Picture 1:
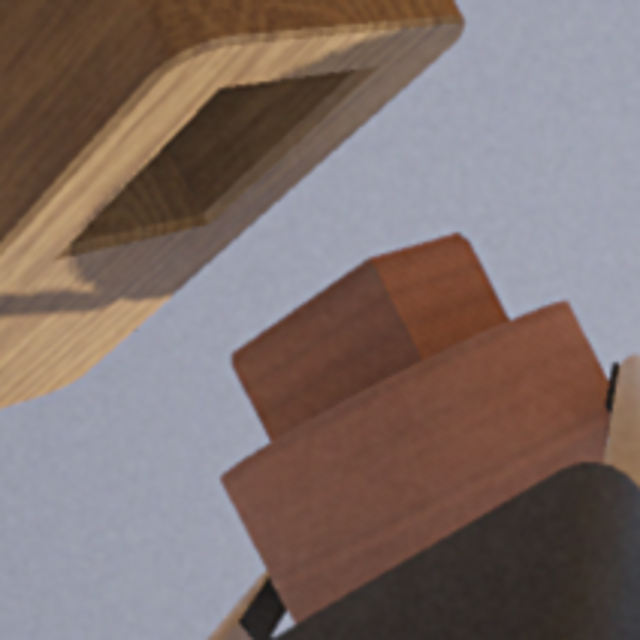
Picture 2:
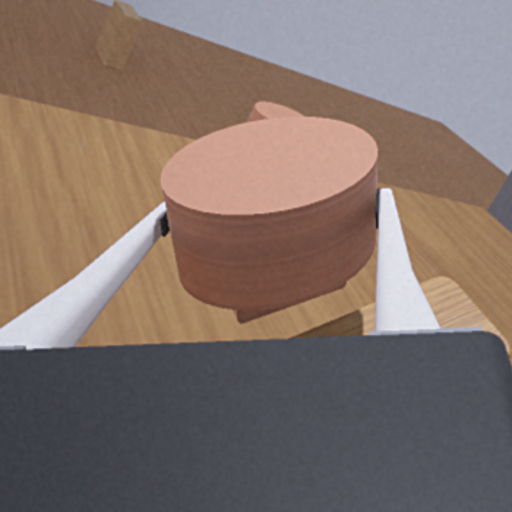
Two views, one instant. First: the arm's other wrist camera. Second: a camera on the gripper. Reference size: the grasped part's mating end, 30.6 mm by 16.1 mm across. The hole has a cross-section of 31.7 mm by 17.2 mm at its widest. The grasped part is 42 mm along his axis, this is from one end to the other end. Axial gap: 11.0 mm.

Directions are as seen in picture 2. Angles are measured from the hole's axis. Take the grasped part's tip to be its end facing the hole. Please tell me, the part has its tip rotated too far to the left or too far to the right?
Too far to the left.
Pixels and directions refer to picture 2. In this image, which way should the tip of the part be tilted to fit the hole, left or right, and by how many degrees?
Right, 2 degrees
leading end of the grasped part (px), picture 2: [284, 287]
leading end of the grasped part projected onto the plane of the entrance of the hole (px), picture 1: [300, 214]
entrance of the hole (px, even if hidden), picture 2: [244, 417]
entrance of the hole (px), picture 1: [214, 165]
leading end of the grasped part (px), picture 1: [343, 293]
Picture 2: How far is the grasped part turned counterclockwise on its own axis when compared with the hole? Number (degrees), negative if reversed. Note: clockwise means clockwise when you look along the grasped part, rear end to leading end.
-1
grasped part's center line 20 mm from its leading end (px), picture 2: [279, 231]
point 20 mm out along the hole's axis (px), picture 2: [233, 363]
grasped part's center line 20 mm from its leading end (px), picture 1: [417, 436]
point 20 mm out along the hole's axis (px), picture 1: [311, 342]
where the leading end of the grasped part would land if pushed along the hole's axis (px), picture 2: [287, 315]
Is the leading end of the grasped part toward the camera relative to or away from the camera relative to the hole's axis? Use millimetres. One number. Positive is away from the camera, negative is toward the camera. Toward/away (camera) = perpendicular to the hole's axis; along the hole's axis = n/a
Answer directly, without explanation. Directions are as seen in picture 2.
30
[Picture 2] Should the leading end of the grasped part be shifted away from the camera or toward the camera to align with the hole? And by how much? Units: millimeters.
toward, 30 mm
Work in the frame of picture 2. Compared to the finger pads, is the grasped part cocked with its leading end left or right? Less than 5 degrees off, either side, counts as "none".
none
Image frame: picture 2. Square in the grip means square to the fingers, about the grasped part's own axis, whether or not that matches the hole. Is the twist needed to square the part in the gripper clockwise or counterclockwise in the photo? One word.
clockwise
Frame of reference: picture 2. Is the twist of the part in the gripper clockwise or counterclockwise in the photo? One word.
counterclockwise
